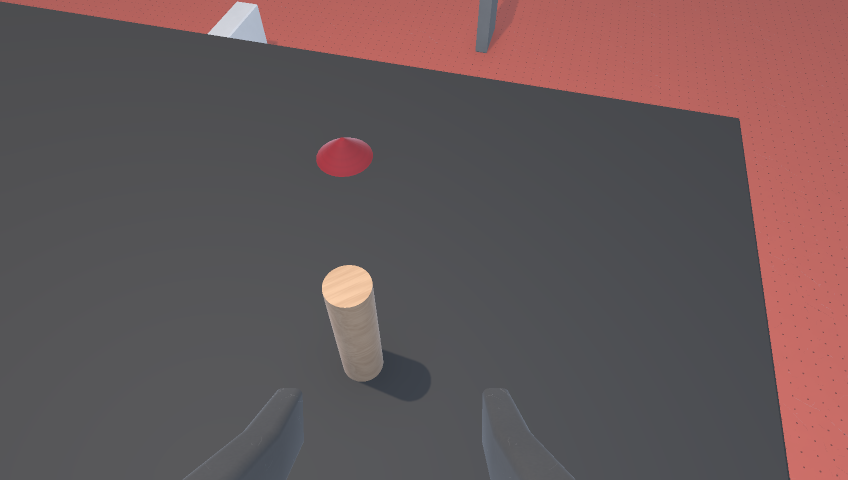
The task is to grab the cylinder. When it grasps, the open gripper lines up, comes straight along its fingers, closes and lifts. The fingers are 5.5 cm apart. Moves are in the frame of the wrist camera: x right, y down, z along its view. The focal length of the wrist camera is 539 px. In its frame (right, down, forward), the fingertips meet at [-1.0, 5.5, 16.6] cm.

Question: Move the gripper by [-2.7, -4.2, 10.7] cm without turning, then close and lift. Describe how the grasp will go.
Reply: It's held firmly, and lifts cleanly.

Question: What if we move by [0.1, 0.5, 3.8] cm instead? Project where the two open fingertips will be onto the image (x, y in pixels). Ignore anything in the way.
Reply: [329, 396] and [474, 396]

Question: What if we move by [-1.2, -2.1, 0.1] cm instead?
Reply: [265, 347] and [443, 347]

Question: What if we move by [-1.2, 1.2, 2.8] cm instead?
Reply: [288, 424] and [441, 424]

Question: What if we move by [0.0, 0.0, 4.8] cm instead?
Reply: [330, 377] and [469, 377]

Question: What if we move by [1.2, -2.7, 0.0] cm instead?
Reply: [343, 329] and [522, 329]

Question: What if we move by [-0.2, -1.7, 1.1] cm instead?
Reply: [306, 353] and [473, 353]

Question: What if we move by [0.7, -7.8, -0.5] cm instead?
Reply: [322, 162] and [506, 162]

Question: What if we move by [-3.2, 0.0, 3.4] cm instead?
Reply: [238, 387] and [387, 387]
